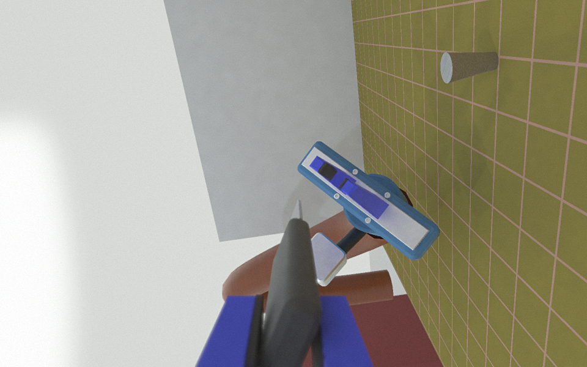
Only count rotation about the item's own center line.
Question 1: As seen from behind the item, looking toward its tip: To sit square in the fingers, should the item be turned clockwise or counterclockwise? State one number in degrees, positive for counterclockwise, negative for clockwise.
+21.3
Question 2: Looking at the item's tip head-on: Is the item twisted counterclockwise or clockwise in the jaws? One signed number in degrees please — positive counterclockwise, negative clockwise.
+21.3
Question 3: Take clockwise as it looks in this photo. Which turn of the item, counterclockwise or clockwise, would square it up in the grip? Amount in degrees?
counterclockwise, 21.3°
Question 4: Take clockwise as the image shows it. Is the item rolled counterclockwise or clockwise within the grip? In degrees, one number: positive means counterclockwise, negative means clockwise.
-21.3
